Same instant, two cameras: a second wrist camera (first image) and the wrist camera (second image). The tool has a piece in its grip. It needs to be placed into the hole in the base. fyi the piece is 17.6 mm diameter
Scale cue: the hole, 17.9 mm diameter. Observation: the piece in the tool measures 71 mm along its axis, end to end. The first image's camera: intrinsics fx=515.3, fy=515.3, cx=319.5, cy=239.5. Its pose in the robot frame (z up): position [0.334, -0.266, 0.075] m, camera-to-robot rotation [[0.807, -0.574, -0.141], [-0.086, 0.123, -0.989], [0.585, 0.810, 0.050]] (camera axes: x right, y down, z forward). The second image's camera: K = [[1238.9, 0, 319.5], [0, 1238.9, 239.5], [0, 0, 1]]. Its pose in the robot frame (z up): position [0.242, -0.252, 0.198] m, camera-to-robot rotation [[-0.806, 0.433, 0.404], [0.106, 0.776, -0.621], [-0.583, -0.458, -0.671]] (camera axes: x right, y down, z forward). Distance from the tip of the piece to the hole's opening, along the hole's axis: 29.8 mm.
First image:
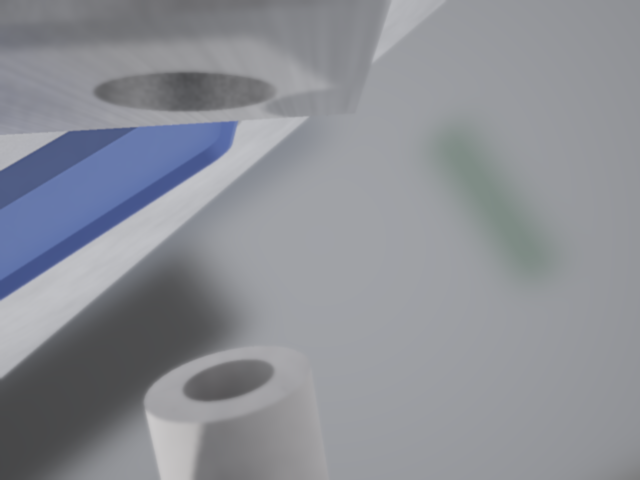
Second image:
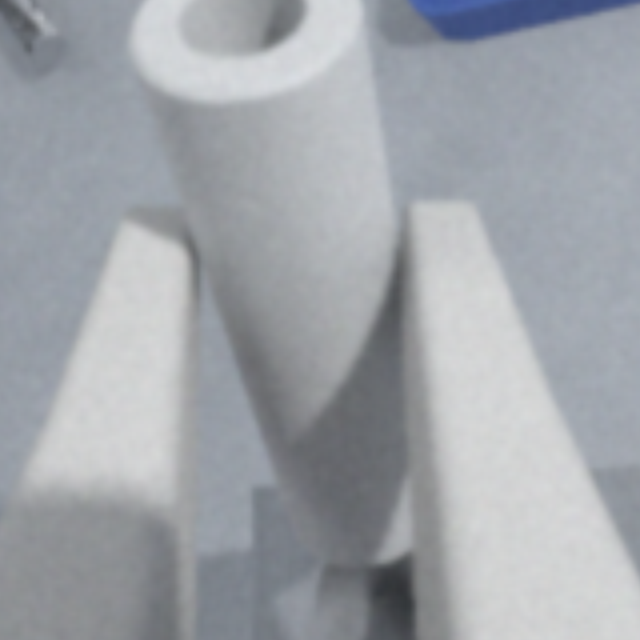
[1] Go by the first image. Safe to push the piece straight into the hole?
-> No. Tilt the piece's back end 6° left and 5° closer to the camera, pivoting on its tip. Shift the piece 1.9 mm left and 0.9 mm closer to the camera. Then slide it straight in.
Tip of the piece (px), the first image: (229, 378)
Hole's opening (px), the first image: (189, 94)
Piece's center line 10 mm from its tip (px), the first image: (245, 462)
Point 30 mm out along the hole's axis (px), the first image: (210, 386)
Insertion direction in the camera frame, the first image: [-0.06, -1.00, -0.07]
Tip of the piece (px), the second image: (361, 497)
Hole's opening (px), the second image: (380, 595)
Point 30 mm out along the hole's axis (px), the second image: (376, 506)
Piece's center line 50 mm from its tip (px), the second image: (290, 209)
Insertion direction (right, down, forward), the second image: [0.06, 0.58, 0.81]
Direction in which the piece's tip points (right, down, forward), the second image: [0.15, 0.65, 0.74]
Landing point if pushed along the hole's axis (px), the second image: (367, 587)
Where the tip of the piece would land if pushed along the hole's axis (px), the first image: (208, 96)
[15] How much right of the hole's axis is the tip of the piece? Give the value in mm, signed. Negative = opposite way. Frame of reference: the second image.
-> -1.7
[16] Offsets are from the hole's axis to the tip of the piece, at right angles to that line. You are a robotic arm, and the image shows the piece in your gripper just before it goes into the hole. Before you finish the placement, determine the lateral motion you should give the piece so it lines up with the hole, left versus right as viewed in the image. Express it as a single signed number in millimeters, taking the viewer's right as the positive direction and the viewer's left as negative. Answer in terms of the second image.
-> +1.7 mm
